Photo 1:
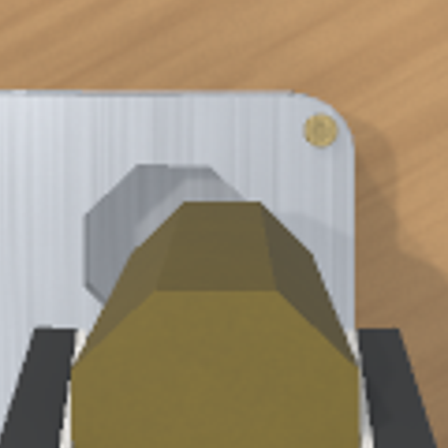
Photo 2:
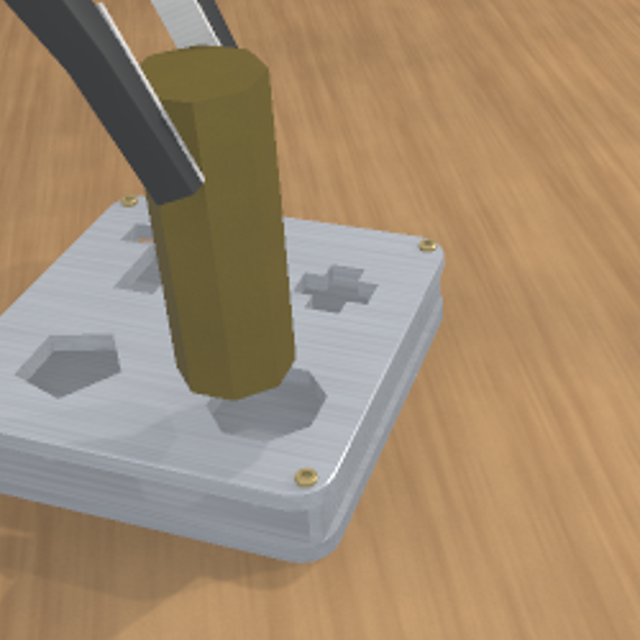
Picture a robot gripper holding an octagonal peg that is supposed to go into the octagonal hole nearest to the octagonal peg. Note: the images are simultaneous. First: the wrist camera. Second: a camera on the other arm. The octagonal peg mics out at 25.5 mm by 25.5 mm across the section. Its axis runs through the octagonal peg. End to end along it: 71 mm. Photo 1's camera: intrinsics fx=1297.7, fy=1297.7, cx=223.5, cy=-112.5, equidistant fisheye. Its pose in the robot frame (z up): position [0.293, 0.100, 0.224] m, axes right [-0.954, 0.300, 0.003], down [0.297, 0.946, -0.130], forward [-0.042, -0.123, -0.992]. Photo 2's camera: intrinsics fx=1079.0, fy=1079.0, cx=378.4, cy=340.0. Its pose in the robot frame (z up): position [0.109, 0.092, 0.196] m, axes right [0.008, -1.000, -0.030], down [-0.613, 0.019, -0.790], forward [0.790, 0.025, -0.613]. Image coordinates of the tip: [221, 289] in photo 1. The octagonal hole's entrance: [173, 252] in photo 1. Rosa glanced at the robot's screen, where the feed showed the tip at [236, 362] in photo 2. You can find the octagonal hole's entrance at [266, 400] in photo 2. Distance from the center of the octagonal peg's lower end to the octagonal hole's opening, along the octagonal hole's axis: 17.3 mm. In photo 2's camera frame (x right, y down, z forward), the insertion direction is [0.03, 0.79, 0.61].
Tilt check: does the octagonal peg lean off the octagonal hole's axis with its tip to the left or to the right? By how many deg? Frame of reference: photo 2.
0°
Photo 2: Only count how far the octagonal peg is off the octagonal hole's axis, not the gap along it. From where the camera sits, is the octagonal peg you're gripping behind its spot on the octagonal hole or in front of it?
In front
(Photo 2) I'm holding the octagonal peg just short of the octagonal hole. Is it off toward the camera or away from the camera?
It's off toward the camera.
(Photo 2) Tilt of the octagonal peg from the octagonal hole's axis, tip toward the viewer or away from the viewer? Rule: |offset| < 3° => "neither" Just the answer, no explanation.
neither
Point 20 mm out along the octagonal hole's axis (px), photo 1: [168, 273]
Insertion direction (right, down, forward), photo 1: [0.00, 0.13, 0.99]
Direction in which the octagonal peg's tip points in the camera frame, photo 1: [0.01, 0.13, 0.99]
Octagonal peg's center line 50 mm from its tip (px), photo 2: [210, 169]
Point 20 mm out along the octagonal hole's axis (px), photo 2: [258, 336]
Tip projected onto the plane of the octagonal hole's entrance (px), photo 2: [244, 418]
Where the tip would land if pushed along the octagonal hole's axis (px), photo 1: [221, 269]
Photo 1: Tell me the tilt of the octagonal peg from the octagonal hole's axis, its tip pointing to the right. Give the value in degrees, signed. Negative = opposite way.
1
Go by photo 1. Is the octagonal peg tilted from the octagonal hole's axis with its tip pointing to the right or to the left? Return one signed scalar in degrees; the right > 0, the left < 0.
1
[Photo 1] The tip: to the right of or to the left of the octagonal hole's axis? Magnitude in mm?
Right, 7.5 mm
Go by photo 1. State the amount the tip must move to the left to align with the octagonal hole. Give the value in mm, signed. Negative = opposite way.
7.5
